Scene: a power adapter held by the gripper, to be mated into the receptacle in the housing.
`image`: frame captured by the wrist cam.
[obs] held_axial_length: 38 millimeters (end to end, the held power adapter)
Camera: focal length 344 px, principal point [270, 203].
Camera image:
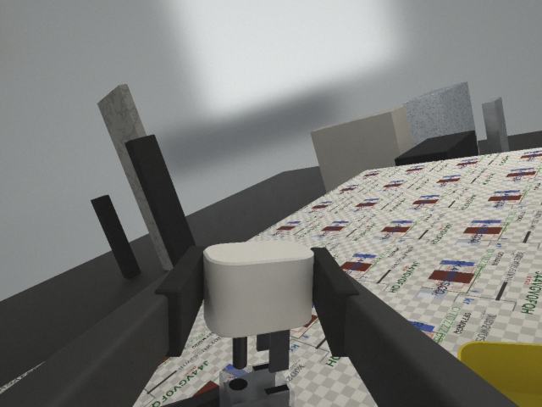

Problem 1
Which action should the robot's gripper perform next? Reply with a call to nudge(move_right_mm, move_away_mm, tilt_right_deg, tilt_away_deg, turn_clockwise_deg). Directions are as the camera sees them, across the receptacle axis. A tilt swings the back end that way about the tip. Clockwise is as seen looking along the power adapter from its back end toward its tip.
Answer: nudge(-0.5, 0.1, 0, 0, 0)
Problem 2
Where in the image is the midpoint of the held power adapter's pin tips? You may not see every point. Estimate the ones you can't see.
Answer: [257, 362]
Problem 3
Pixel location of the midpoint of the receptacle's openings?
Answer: [255, 380]
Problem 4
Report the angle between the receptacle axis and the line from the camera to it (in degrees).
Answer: 55
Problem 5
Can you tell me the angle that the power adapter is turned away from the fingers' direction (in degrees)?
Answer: 90
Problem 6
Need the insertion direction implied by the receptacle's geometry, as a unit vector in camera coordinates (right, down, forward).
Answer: [-0.02, 0.99, 0.13]
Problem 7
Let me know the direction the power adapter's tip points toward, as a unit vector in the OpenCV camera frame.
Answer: [-0.02, 0.99, 0.13]
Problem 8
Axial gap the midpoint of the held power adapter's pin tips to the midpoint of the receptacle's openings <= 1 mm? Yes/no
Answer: no
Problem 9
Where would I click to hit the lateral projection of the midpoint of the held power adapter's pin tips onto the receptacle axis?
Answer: [255, 362]
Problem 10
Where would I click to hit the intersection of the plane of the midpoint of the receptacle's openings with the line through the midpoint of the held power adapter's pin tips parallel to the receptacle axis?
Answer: [256, 380]
